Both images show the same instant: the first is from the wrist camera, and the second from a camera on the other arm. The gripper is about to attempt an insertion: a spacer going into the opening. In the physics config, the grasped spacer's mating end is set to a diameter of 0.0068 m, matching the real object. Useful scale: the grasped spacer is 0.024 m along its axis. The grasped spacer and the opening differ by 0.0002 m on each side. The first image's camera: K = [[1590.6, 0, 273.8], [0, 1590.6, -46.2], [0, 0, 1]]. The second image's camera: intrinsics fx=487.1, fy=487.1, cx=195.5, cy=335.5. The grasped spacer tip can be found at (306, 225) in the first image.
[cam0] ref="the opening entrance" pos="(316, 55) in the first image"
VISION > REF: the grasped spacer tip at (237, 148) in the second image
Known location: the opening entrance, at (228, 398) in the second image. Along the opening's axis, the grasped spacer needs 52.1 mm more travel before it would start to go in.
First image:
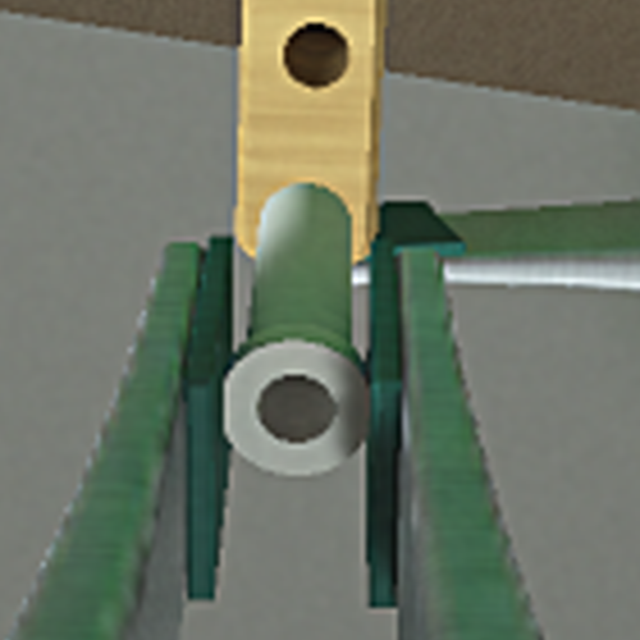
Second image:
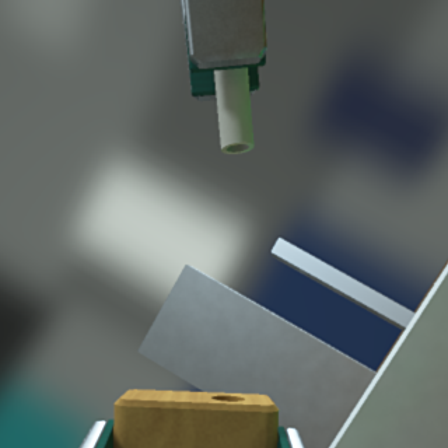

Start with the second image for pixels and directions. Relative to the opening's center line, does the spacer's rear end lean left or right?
left
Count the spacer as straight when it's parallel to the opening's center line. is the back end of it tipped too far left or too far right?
left
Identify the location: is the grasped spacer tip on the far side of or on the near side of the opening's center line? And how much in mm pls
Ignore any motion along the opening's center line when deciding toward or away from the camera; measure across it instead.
0 mm
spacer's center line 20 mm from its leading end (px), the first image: (297, 374)
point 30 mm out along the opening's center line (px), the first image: (312, 137)
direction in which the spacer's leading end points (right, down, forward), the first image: [0.04, -0.30, 0.95]
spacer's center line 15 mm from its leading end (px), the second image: (231, 74)
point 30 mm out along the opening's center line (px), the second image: (233, 255)
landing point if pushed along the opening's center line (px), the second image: (227, 398)
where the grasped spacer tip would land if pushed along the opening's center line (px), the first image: (315, 56)
